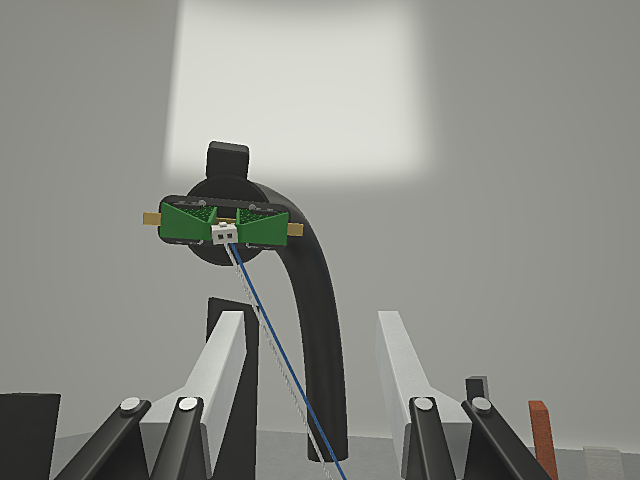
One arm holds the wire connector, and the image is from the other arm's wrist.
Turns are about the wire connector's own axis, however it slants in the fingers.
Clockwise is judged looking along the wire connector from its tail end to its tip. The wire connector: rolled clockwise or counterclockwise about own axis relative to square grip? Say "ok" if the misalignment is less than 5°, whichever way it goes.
clockwise
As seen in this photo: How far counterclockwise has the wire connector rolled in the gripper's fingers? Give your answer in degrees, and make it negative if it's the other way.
+9
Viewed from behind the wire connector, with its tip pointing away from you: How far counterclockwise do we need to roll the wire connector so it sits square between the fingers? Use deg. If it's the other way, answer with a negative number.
+9
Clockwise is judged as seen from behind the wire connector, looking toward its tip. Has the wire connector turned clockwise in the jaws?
yes
